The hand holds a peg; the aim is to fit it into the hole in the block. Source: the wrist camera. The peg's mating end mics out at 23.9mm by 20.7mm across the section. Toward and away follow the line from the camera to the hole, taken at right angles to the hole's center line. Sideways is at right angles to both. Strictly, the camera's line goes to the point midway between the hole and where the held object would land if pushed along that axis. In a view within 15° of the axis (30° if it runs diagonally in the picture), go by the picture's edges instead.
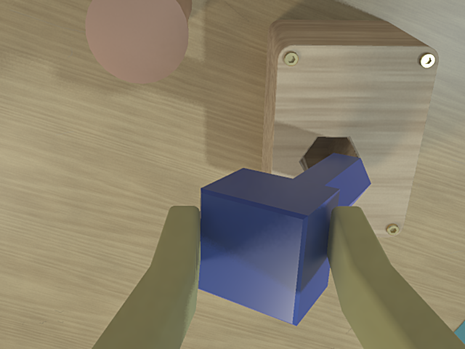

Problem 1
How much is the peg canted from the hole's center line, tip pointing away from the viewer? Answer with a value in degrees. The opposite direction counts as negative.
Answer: 24

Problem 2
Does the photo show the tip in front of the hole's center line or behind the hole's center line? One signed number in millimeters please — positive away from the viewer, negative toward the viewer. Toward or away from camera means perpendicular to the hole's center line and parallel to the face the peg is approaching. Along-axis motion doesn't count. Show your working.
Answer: Tip at [344, 178], hole at [330, 161]
Gap along the axis ≈ 13.2 mm
Pushed straight in, it lands at [338, 164]
Its miss has a component of 5.8 px away from the viewer
Scale that way ≈ 1.9 px/mm
Offset = 5.8 / 1.9 = 3.1 mm
Final answer: 3.1

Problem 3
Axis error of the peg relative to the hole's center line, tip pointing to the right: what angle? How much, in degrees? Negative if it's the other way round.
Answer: 23

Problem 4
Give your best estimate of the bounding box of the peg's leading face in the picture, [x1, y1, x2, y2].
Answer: [319, 153, 370, 202]

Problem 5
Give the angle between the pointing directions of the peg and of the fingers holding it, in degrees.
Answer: 33 degrees

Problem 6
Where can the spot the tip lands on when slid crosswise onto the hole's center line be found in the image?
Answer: [336, 174]
